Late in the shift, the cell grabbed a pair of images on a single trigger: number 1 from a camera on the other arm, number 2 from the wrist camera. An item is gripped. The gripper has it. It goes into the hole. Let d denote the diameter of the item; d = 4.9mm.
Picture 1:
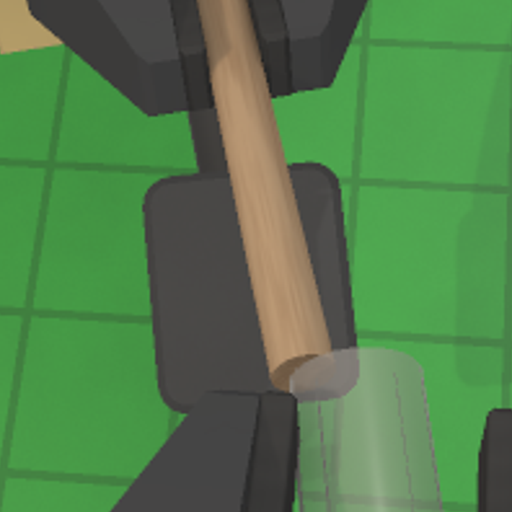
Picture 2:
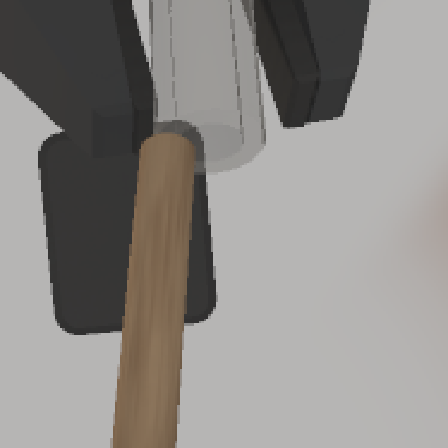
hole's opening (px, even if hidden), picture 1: [355, 378]
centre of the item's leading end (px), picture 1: [303, 373]
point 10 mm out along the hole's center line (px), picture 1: [342, 263]
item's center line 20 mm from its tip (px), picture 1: [259, 176]
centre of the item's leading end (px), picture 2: [167, 151]
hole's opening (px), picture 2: [210, 143]
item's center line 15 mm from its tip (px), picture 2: [156, 290]
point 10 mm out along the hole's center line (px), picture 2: [217, 239]
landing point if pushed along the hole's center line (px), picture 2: [167, 144]
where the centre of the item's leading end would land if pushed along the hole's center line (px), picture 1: [304, 382]
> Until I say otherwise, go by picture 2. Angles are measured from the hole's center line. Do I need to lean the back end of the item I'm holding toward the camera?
No.
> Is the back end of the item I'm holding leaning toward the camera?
Yes.
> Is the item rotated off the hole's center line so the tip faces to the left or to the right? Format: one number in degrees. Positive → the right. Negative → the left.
6
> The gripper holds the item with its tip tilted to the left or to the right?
The tip is tilted to the right.
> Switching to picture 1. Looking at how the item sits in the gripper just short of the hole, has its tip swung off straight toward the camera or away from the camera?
Its tip has swung 6° toward the camera.
